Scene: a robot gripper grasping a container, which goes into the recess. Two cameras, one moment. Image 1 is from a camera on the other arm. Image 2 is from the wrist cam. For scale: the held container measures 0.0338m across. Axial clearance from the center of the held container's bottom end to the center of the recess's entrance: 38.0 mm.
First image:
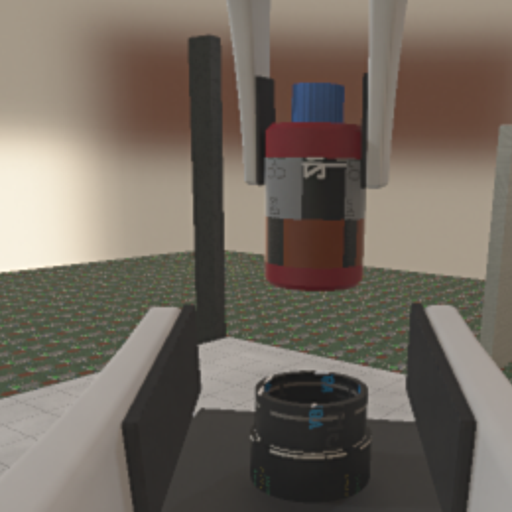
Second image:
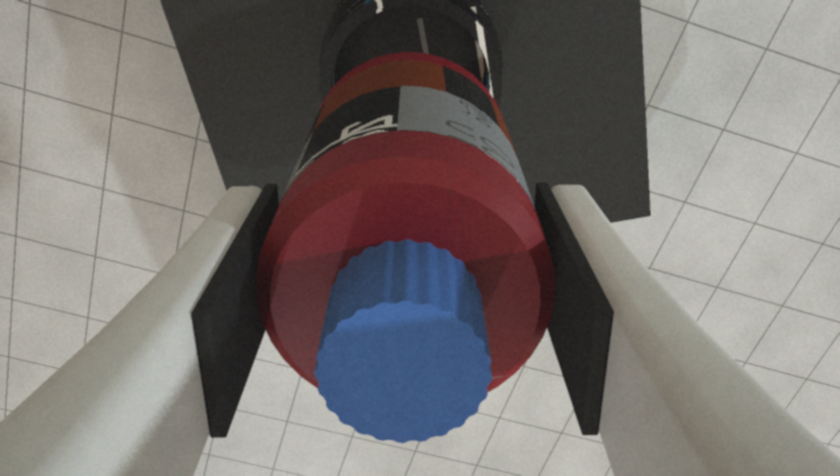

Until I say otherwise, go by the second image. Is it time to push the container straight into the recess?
Yes. It's lined up and straight, so push it straight in.
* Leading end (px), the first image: [313, 283]
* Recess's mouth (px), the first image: [311, 387]
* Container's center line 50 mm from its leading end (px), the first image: [317, 132]
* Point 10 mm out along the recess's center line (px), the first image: [312, 360]
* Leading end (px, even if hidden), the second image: [409, 146]
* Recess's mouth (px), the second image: [410, 88]
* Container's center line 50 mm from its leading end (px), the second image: [405, 297]
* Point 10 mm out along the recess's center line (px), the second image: [410, 101]
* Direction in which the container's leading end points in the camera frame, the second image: [0.00, -0.46, 0.89]
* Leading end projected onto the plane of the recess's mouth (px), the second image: [410, 88]
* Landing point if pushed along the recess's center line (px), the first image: [311, 387]
